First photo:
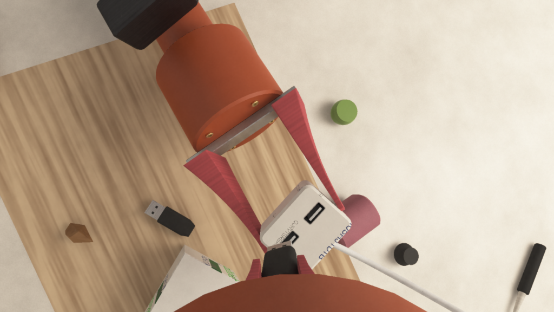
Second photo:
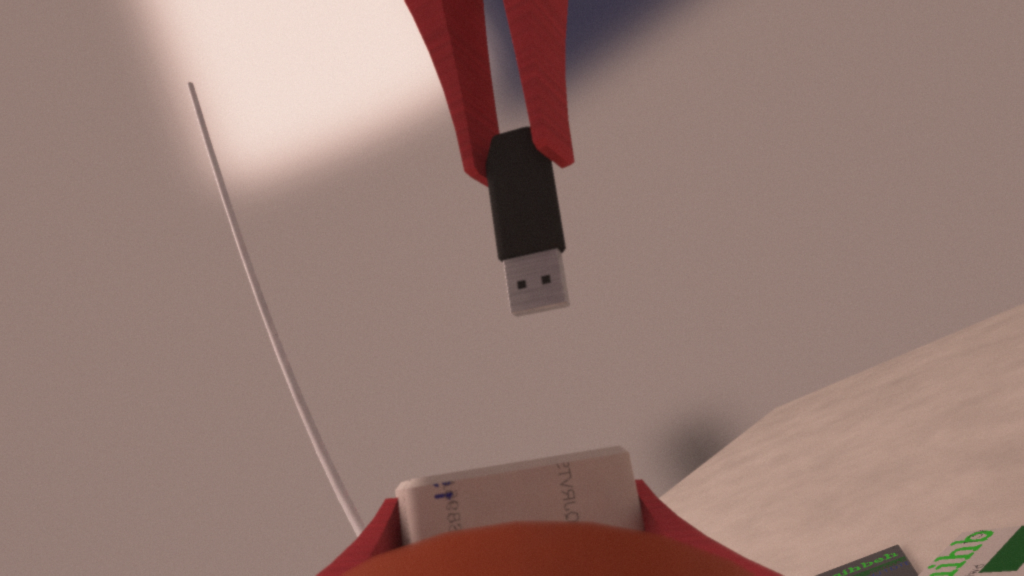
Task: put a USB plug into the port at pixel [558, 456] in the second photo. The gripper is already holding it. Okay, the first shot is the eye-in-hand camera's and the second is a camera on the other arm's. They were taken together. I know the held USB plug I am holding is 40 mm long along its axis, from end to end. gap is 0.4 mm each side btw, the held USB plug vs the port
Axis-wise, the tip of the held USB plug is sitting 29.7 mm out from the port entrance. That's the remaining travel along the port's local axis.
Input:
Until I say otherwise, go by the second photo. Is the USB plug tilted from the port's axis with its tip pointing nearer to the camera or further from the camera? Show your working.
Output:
Tip at [540, 310]
30 mm back along its center line: [520, 178]
If it were straight, that would be at [517, 180]
The difference has a component of 1.6 px nearer to the camera
At about 1.93 px/mm, that's 1.6 / 1.93 = 0.8 mm
Its rear end leans asin(0.8 / 30) = 2° that way, so its tip points further from the camera
Final answer: Further
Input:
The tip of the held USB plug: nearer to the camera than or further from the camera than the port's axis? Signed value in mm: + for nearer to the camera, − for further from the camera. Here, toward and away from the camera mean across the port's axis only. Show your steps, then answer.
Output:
The second photo: tip at [540, 310], port at [558, 456]
The first photo: tip at [280, 247], port at [288, 241]
Let g be the gap along the axis, d the offset away from the second photo's camera, and s the offset to the right in the second photo
s ≈ 1.6 mm
In the second photo it looks 29.8 mm out along the axis: 1.0 g - 0.01 d = 29.8
In the first photo it looks 2.2 mm out along the axis: 0.31 g + 0.9 d + 0.32 s = 2.2
Solving: g = 29.7 mm, d = -8.4 mm
Final answer: 8.4
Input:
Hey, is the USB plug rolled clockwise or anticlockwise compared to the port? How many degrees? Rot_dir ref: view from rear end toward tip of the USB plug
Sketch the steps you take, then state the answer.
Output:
Across its tip, its midline runs from [513, 315] to [568, 304]
Matched to the port, that would run from [513, 312] to [567, 308]
So it's rolled about 31° clockwise
Final answer: Clockwise, 31°
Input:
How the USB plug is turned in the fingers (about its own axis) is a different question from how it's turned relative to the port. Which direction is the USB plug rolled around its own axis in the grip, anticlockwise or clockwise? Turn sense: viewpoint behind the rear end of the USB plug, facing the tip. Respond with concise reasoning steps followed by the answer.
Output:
Across its tip, its midline runs from [513, 315] to [568, 304]
Square in the fingers, that would run from [515, 316] to [566, 304]
So it's rolled about 12° anticlockwise
Final answer: Anticlockwise
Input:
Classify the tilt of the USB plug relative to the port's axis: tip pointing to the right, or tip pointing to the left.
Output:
Left
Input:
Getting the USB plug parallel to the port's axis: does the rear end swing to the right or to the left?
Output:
Left
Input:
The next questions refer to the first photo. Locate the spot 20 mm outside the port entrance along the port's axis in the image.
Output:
[290, 253]
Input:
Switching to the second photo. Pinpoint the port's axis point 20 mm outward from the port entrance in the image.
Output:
[542, 362]
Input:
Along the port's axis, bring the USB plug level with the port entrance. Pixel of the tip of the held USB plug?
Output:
[566, 454]
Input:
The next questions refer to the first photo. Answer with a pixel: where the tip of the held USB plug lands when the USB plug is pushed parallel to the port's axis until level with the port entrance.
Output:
[278, 230]
